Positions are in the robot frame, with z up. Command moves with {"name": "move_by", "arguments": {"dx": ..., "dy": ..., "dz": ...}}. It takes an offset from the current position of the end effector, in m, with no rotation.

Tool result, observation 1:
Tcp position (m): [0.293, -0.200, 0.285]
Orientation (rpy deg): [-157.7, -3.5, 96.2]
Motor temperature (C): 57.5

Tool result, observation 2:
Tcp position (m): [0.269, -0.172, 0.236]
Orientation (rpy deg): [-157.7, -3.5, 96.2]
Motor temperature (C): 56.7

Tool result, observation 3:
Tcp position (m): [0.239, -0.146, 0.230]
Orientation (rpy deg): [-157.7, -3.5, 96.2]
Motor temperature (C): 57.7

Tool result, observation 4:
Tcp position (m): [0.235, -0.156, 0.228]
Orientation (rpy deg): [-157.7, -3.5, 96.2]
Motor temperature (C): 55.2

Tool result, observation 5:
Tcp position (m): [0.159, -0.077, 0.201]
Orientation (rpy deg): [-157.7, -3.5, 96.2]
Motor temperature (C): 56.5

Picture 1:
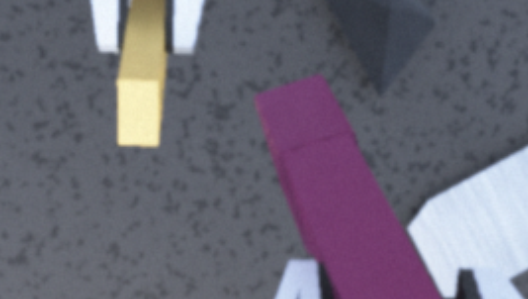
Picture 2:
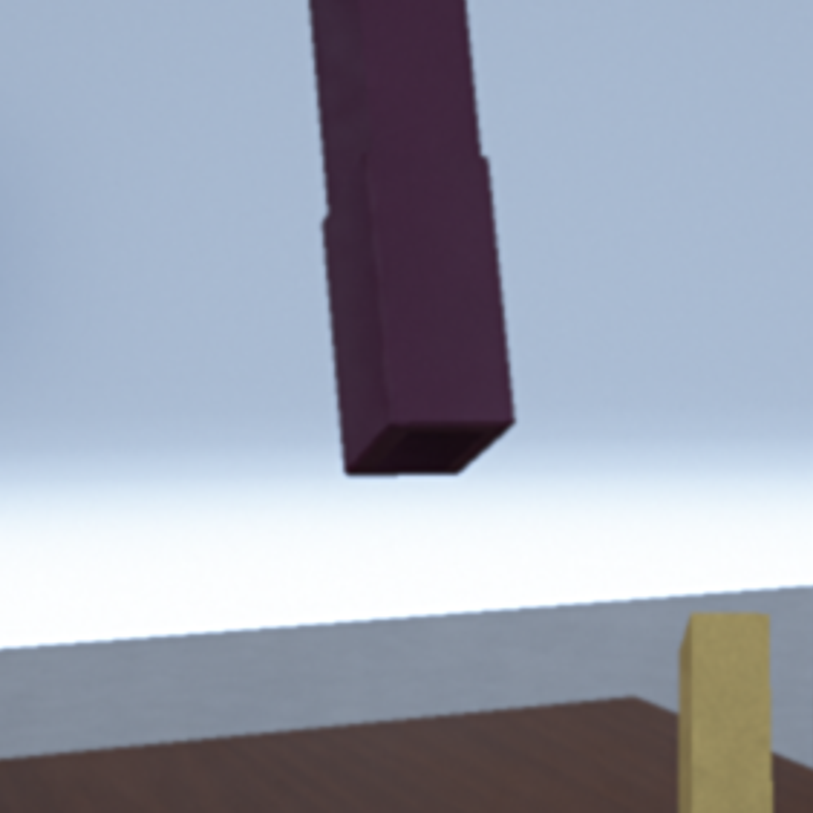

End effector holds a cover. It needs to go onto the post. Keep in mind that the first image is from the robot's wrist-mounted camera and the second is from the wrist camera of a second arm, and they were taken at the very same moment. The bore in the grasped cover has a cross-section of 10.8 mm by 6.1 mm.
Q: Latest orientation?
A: [-157.7, -3.5, 96.2]
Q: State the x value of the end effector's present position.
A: 0.159 m
